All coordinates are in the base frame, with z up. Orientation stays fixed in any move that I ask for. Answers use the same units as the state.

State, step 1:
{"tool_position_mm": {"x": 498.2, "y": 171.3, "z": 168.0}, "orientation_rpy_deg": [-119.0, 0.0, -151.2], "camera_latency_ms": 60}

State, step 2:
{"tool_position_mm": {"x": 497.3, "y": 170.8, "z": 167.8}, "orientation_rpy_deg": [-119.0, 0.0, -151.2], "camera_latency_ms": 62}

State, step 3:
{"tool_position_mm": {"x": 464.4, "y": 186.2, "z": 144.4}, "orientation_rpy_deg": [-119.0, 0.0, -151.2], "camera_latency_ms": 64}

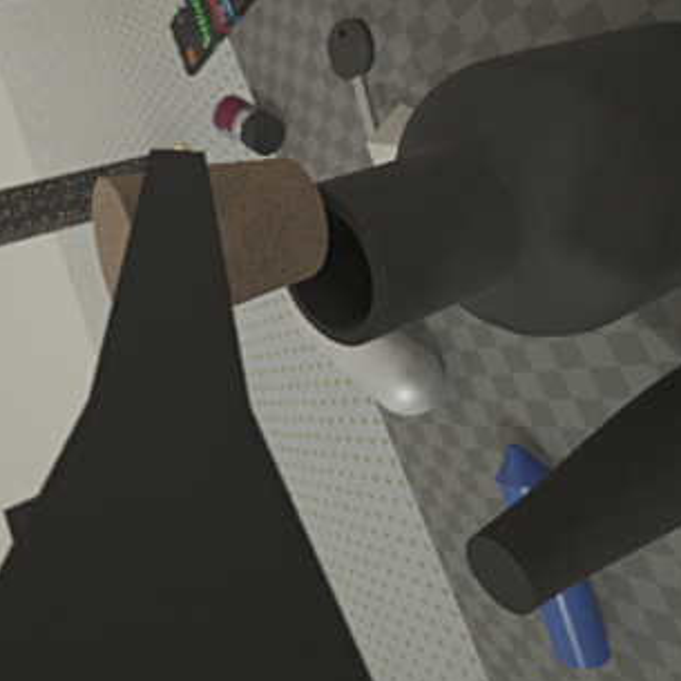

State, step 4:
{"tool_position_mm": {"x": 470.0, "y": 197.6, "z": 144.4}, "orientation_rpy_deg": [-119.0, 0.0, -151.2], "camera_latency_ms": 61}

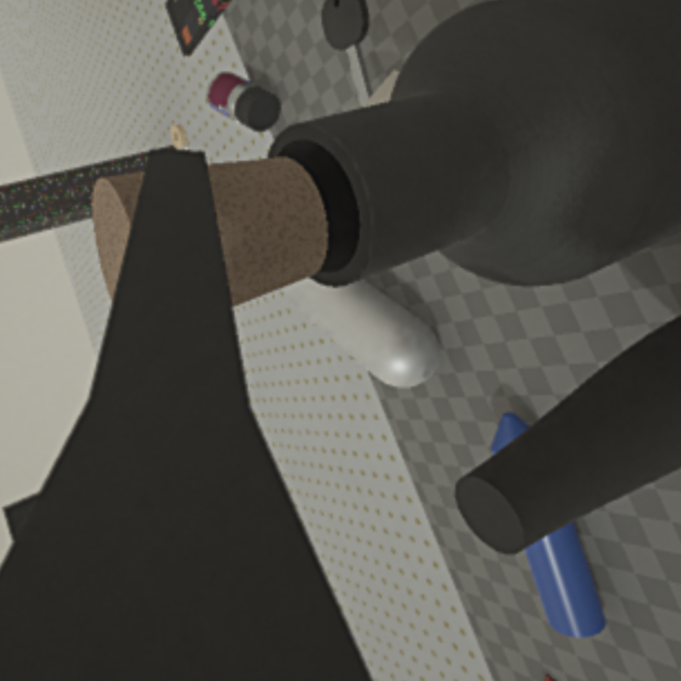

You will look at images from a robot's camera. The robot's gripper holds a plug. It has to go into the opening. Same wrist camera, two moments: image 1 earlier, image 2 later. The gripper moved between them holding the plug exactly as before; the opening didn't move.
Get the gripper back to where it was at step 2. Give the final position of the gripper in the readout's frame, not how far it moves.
{"x": 497.3, "y": 170.8, "z": 167.8}
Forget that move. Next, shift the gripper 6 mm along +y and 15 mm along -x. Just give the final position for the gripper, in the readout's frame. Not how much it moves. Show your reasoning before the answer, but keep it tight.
Now at {"x": 470.0, "y": 197.6, "z": 144.4}
Move by {"x": -15.0, "y": 6.0, "z": 0.0}
x: 470.0 - 15.0 = 455.0
y: 197.6 + 6.0 = 203.6
z: 144.4 + 0.0 = 144.4
Final answer: {"x": 455.0, "y": 203.6, "z": 144.4}
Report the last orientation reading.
[-119.0, 0.0, -151.2]
